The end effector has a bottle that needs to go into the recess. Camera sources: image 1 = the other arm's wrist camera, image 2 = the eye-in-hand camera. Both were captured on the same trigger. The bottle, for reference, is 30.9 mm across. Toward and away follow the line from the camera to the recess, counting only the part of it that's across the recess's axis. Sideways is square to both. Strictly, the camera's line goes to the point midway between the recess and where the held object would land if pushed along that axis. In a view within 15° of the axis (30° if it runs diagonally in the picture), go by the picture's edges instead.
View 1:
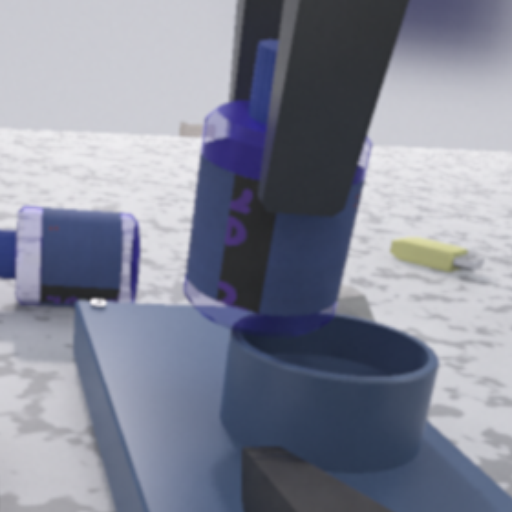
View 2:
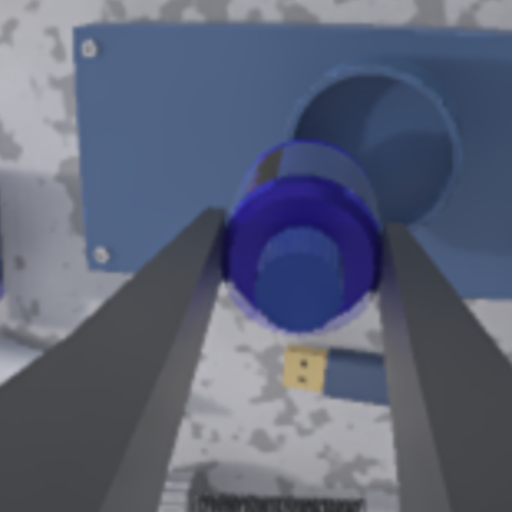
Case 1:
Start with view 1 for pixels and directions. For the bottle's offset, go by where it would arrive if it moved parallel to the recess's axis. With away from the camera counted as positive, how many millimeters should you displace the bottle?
-9 mm
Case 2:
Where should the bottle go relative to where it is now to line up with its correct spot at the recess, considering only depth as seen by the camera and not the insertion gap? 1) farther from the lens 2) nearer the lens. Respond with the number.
2
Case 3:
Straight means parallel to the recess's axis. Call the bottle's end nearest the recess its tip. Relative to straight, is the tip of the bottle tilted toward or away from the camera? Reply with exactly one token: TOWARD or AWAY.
AWAY
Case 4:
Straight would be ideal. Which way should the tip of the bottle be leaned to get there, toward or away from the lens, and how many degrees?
Toward the lens, 8°
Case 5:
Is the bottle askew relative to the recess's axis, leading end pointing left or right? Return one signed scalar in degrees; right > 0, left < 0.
-2
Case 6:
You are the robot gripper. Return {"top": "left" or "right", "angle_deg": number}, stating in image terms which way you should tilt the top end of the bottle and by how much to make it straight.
{"top": "left", "angle_deg": 2}
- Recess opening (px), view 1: (334, 341)
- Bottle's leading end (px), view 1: (257, 306)
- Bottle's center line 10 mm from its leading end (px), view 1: (265, 260)
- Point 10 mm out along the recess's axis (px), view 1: (342, 291)
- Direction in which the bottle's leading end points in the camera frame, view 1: [-0.13, 0.85, 0.51]
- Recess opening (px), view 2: (371, 155)
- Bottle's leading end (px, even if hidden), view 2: (306, 203)
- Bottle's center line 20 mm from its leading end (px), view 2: (304, 234)
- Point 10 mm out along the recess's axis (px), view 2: (366, 166)
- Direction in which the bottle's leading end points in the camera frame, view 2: [0.04, -0.30, 0.95]
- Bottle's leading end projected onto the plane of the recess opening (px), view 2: (308, 201)
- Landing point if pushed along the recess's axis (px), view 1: (256, 316)
